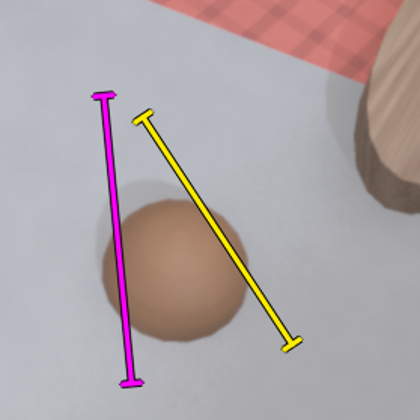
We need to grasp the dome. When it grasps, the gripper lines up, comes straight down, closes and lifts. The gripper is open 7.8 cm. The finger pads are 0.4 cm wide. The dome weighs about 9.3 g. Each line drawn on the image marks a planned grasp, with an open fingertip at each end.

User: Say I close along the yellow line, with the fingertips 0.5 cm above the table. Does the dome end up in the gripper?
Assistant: No
